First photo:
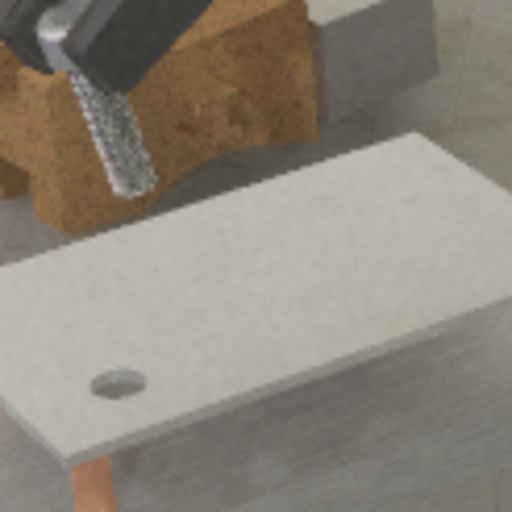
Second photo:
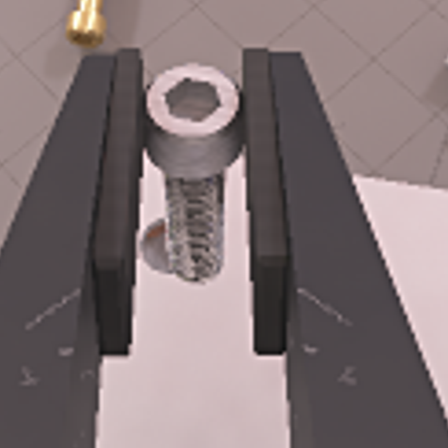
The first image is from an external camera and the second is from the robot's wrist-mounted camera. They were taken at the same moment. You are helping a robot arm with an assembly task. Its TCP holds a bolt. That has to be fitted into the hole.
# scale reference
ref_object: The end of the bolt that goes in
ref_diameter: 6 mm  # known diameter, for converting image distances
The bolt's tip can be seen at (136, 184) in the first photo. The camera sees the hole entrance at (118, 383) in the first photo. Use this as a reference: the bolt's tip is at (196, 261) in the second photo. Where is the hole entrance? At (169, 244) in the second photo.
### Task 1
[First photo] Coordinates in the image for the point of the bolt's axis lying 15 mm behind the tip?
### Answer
(98, 88)

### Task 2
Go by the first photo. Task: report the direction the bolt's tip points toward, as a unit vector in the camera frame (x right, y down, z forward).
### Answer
[0.26, 0.83, 0.49]

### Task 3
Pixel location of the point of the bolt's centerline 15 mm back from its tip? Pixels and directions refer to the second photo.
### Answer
(194, 175)

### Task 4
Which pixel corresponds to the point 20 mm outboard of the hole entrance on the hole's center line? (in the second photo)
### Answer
(149, 180)

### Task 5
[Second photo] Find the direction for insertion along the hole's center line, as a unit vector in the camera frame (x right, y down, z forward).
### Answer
[0.07, 0.47, 0.88]

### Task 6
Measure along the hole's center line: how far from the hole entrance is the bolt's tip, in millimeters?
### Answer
22.6 mm

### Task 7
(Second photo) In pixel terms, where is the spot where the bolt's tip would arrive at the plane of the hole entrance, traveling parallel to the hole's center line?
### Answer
(214, 324)

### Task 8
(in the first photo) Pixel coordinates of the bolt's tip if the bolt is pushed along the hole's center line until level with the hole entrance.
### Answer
(154, 338)

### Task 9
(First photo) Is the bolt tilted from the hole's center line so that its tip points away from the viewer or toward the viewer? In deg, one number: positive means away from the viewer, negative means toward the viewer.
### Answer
4

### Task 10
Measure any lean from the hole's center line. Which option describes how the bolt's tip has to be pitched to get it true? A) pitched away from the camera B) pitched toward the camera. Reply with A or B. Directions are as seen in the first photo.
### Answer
B

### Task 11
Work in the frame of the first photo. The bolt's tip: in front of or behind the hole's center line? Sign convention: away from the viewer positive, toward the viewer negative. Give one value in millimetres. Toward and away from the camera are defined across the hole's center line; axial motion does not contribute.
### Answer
10.7
